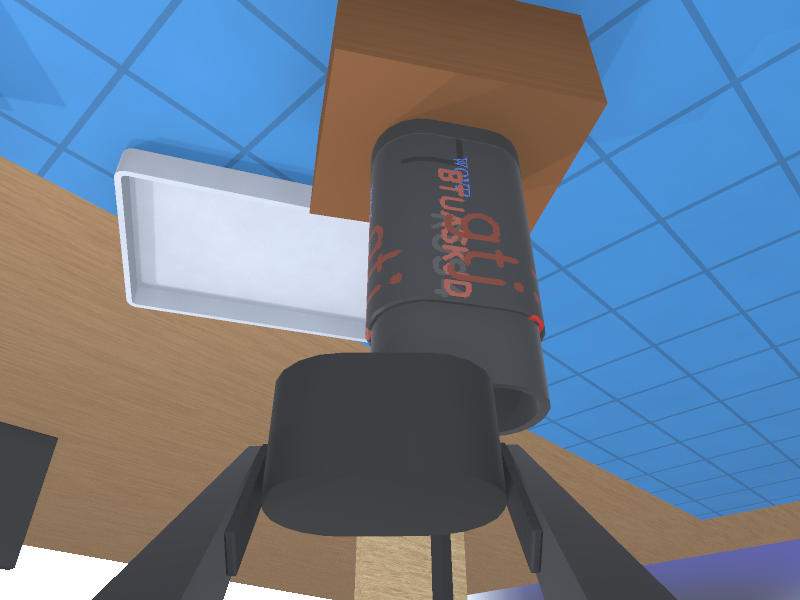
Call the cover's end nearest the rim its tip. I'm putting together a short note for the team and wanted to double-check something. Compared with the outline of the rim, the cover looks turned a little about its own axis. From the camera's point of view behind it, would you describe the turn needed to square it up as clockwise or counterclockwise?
Clockwise
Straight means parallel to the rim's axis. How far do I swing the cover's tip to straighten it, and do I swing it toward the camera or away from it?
3°, toward the camera
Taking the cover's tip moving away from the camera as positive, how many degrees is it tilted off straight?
3°
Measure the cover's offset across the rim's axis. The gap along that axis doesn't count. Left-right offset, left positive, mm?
16.7 mm
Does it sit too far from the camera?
No.
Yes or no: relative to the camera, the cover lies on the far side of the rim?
No
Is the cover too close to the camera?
Yes.
